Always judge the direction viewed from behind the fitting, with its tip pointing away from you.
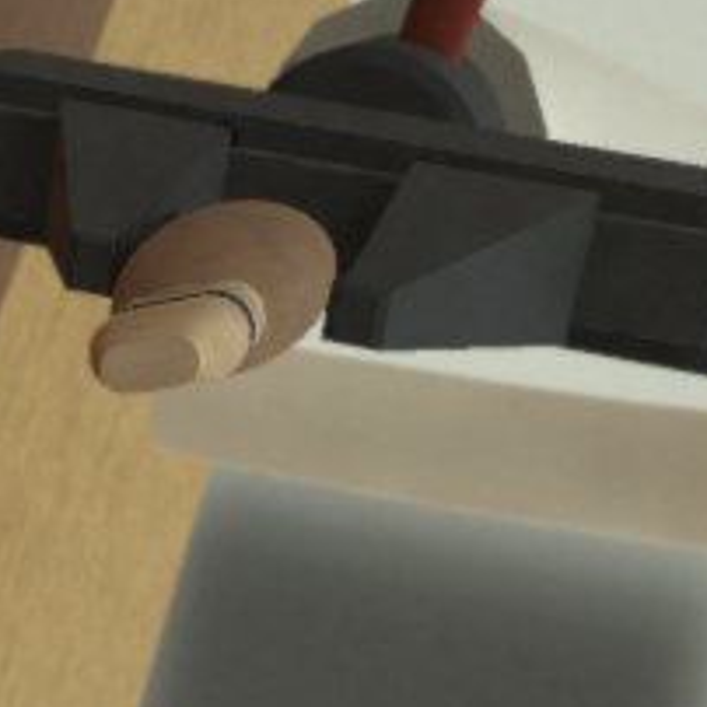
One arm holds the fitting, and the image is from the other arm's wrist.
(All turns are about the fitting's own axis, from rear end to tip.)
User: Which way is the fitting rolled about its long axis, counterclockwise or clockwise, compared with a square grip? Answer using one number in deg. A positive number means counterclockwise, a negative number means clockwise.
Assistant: -21.3
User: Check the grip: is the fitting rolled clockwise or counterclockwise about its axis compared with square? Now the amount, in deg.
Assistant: 21.3 degrees clockwise
